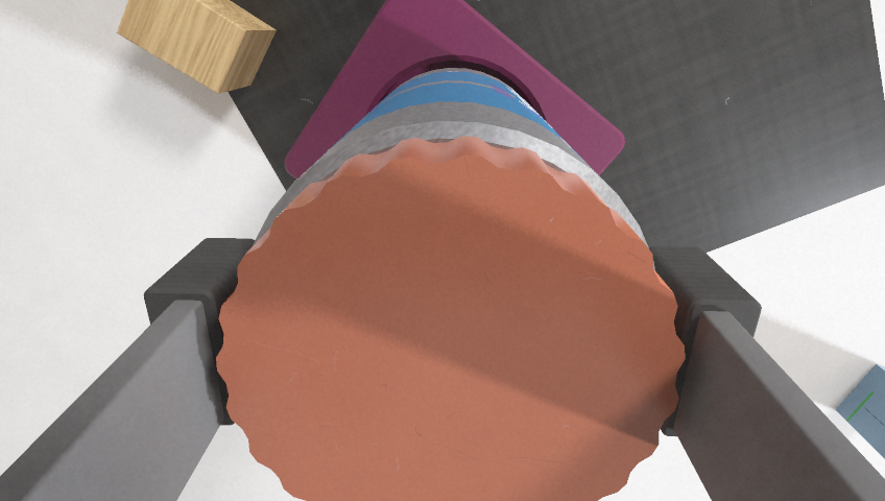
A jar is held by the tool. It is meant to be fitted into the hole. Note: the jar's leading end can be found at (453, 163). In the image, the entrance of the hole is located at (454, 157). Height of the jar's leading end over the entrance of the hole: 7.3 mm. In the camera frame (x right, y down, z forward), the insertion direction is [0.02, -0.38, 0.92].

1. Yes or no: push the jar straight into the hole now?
Yes. It's lined up and straight, so push it straight in.
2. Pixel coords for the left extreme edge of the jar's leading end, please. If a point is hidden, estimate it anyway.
(368, 162)
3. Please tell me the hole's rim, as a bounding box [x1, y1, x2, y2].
[363, 61, 545, 241]
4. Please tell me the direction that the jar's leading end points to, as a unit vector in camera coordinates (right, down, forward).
[0.02, -0.38, 0.93]
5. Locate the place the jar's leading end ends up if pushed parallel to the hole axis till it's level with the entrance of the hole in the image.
(453, 158)
